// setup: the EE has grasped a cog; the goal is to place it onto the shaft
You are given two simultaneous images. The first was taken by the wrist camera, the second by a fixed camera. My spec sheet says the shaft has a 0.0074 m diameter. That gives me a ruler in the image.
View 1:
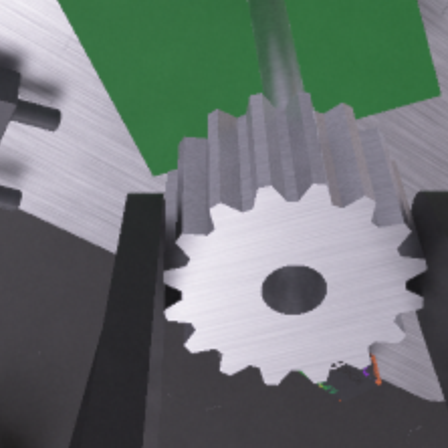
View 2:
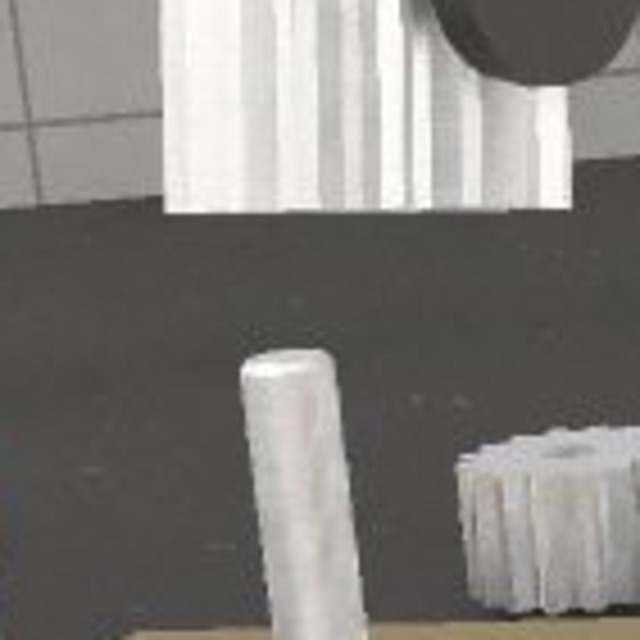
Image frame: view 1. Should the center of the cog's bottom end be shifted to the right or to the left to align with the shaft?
Right

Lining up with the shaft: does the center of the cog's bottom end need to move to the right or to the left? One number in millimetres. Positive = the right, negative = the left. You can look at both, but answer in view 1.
3.1

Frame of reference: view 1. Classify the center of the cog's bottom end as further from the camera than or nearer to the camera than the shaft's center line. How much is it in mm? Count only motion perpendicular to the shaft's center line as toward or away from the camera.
14.8 mm nearer

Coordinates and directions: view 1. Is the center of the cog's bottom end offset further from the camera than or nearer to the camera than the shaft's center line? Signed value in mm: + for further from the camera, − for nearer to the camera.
-14.8

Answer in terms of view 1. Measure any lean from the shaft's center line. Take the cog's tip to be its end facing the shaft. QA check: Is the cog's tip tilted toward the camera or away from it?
The tip is tilted 10.4° away from the camera.

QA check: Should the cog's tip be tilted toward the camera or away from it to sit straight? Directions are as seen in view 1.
The tip should be tilted 10.4° toward the camera.

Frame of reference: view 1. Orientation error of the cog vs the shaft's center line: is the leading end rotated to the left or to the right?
Right

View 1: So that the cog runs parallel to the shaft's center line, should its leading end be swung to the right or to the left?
Left
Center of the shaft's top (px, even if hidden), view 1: (305, 204)
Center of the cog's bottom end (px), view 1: (281, 189)
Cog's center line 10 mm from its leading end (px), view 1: (287, 237)
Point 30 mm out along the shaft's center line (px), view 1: (339, 380)
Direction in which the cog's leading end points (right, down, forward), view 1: [-0.01, -0.44, 0.90]
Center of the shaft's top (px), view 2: (285, 357)
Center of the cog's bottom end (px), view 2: (369, 210)
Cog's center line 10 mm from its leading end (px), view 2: (367, 86)
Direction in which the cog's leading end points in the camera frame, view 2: [0.01, 0.99, 0.10]
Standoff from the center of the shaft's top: 8.8 mm
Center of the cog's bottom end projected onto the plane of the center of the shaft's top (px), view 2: (381, 317)
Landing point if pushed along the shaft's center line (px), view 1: (274, 143)

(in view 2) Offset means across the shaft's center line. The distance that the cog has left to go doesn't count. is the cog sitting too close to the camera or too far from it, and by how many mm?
too far from the camera, 12.8 mm

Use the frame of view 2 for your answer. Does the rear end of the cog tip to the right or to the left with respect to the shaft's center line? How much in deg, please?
5.9° right

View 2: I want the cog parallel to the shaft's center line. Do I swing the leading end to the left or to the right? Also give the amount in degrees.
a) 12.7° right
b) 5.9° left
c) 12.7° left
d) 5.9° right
d
